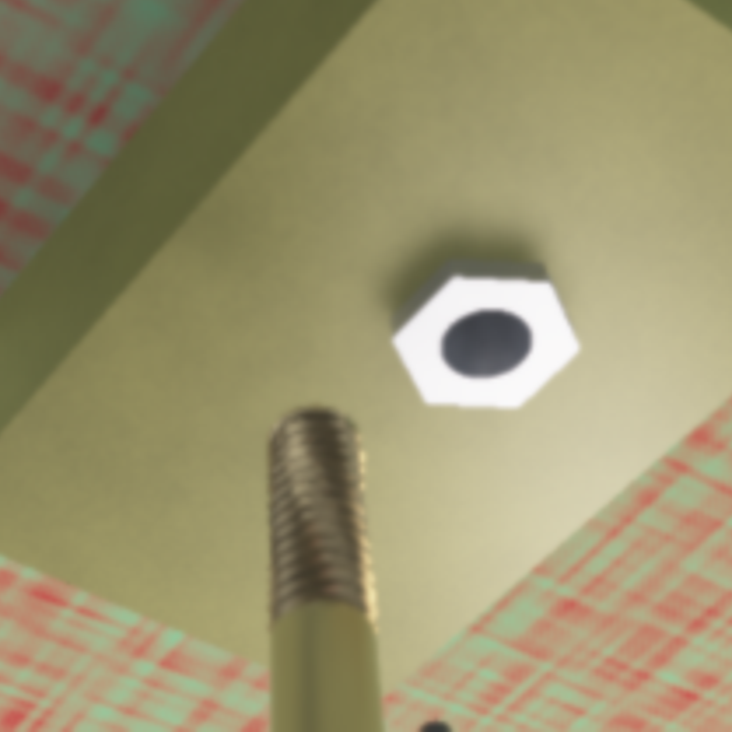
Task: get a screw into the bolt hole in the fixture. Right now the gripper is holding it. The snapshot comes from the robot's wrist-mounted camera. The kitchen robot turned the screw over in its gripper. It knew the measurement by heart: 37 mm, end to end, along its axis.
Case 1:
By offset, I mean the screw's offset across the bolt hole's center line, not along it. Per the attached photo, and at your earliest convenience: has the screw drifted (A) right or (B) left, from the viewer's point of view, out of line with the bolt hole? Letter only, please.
B
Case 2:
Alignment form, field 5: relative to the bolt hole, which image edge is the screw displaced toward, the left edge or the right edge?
Left edge
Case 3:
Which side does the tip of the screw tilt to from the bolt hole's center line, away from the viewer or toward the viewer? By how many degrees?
away, 1 degree
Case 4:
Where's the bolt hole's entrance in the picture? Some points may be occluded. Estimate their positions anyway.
x=486, y=344
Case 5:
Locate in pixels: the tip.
x=314, y=436
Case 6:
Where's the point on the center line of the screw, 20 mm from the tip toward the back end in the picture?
x=324, y=662
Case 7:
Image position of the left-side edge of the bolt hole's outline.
x=438, y=351
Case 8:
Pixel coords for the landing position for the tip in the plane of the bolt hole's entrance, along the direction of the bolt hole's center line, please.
x=308, y=363
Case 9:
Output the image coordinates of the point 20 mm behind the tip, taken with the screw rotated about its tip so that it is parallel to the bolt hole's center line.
x=331, y=664
